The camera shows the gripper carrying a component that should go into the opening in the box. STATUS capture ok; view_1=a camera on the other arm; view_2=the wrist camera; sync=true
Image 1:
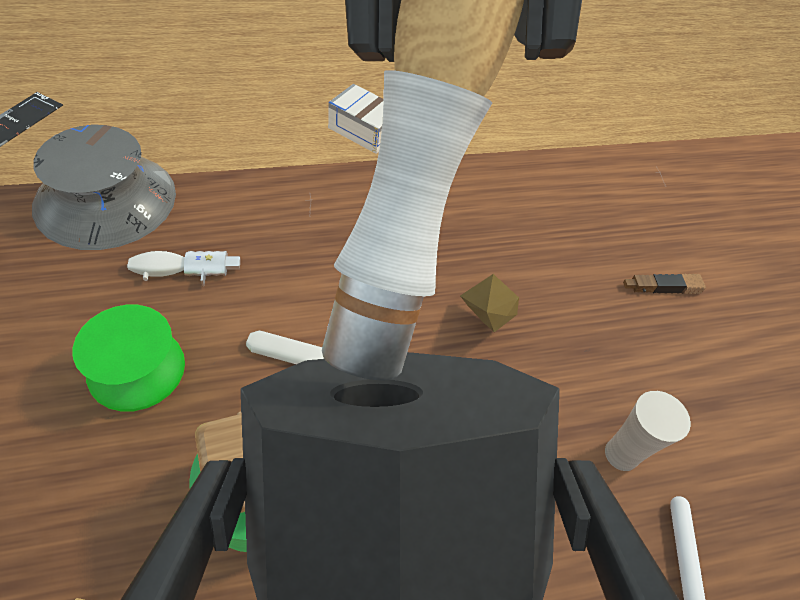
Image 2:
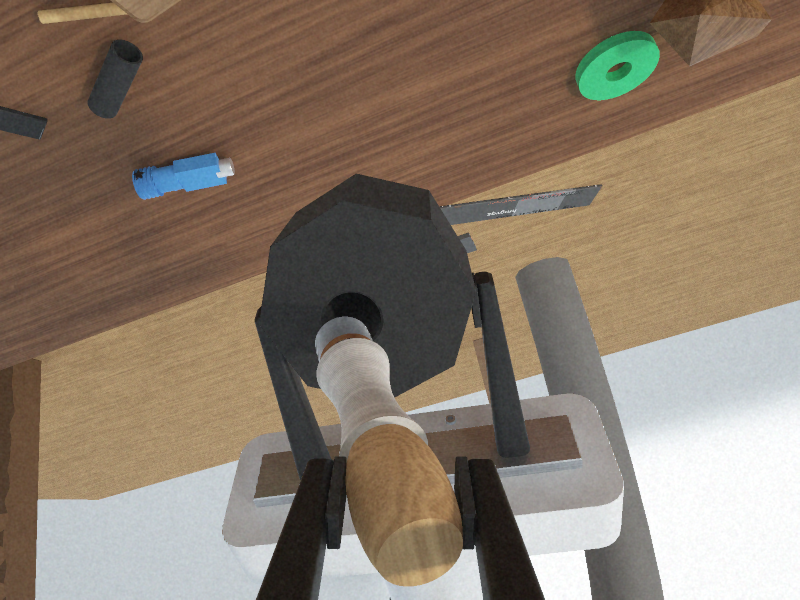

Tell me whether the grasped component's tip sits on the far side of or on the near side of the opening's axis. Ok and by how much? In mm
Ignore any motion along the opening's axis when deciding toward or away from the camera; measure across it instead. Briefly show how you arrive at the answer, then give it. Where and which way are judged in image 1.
Image 1: tip at (361, 362), opening at (376, 392)
Image 2: tip at (342, 340), opening at (352, 320)
Let g be the gap along the axis, d the offset away from image 1's camera, and s the offset to the right in image 1
s ≈ -3.1 mm
In image 1 it looks 5.7 mm out along the axis: 0.96 g + 0.29 d = 5.7
In image 2 it looks 6.6 mm out along the axis: 0.42 g - 0.81 d - 0.41 s = 6.6
Solving: g = 6.9 mm, d = -3.0 mm
Answer: Near side, 3.0 mm

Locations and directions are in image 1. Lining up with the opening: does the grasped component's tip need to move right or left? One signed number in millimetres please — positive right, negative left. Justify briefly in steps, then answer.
Tip at (361, 362), opening at (376, 392)
Gap along the axis ≈ 6.9 mm
Pushed straight in, it lands at (361, 396)
Its miss has a component of 15.3 px left
Scale that way ≈ 4.95 px/mm
Offset = 15.3 / 4.95 = 3.1 mm
Answer: 3.1

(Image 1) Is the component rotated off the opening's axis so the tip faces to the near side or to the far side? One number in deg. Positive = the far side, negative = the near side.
6

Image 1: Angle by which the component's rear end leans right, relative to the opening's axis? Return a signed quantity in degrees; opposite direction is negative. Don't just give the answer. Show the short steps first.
Tip at (361, 362)
50 mm back along its center line: (432, 108)
If it were straight, that would be at (358, 101)
The difference has a component of 72.5 px right
At about 5.46 px/mm, that's 72.5 / 5.46 = 13.3 mm
Its rear end leans asin(13.3 / 50) = 15° that way, so its tip points left
Answer: 15
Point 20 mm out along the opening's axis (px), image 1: (376, 295)
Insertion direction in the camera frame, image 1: [0.00, 0.99, 0.14]
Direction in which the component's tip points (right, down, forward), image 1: [-0.27, 0.94, 0.22]
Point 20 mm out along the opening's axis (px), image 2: (344, 350)
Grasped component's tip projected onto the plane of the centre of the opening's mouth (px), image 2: (344, 330)

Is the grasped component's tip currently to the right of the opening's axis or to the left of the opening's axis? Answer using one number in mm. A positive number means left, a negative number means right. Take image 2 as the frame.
1.4

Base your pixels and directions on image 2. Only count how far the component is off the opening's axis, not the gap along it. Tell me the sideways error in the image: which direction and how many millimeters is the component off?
Left, 1.4 mm
